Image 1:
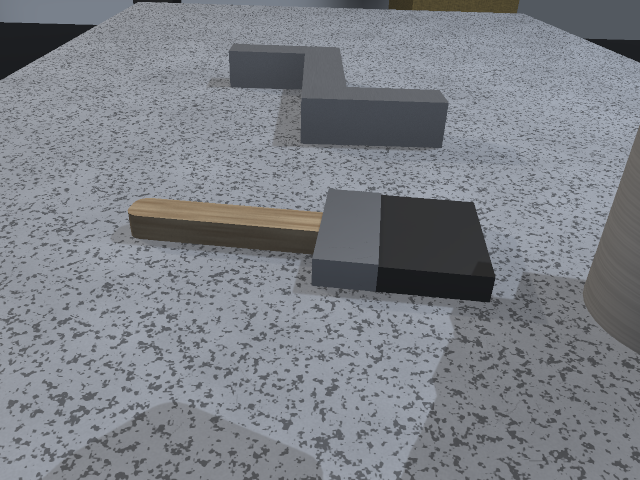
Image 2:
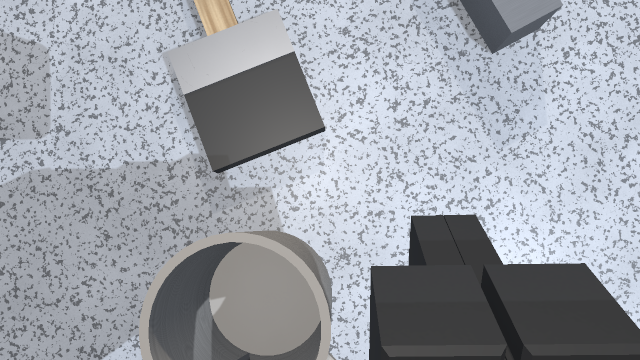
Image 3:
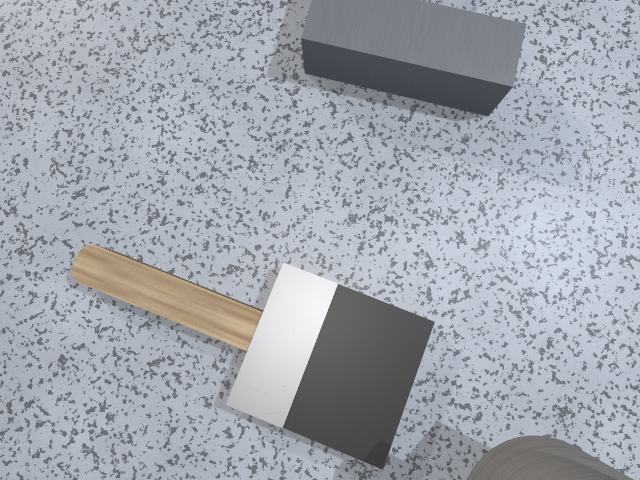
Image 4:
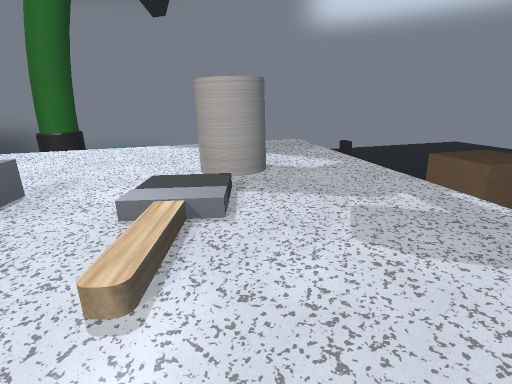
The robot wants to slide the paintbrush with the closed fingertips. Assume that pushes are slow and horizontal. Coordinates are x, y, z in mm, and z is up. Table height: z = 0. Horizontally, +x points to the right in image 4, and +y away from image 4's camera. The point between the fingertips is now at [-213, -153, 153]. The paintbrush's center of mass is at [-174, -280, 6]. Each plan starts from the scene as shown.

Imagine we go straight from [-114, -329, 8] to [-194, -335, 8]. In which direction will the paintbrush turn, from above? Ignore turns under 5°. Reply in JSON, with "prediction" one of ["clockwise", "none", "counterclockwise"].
{"prediction": "clockwise"}

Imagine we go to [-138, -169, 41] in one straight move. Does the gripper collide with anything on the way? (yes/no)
yes

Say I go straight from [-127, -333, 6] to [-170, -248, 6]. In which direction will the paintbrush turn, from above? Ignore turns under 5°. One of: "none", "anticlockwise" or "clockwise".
anticlockwise
